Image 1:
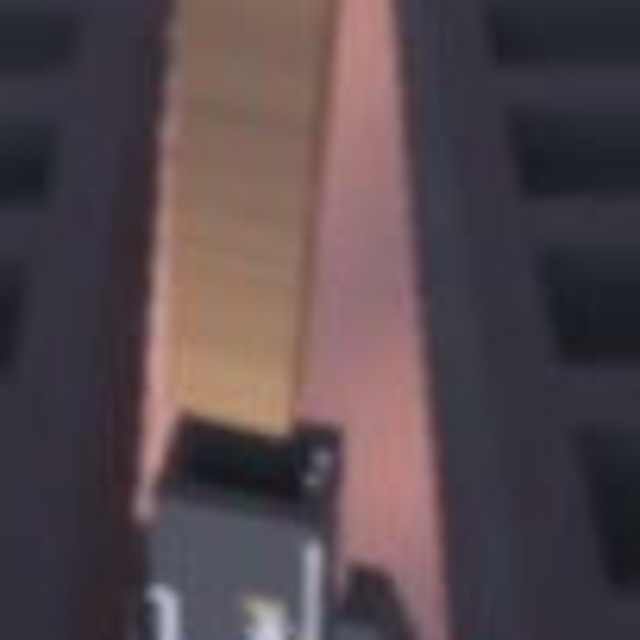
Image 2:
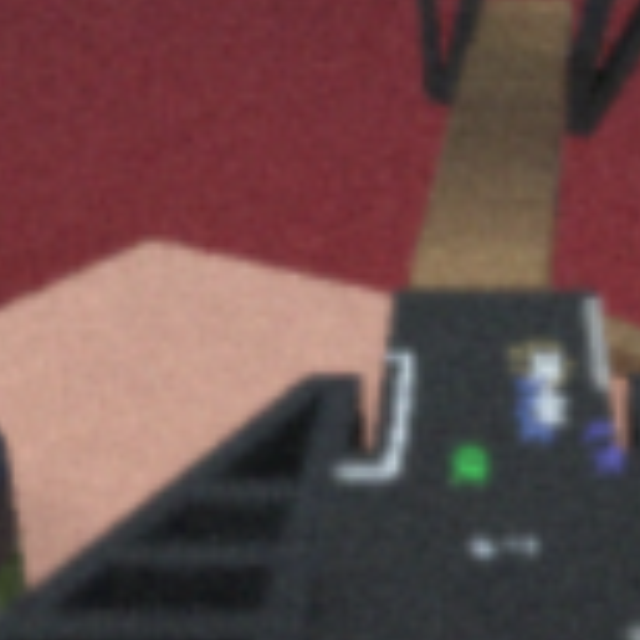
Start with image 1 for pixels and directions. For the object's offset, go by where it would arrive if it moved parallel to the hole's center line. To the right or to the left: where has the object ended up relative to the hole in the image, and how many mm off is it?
To the left, 1.3 mm
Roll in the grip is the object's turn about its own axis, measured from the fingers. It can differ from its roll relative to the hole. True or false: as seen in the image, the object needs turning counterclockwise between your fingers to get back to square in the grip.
True
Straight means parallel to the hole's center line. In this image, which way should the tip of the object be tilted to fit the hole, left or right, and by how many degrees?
Right, 2 degrees
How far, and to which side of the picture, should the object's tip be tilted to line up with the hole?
2° to the right
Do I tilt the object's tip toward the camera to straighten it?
Yes.
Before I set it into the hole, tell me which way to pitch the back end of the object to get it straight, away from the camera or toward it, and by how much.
Away from the camera by 5°
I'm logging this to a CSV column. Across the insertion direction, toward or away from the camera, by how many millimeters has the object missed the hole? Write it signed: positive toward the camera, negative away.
-1.1
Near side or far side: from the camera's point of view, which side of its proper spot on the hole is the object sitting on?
Far side
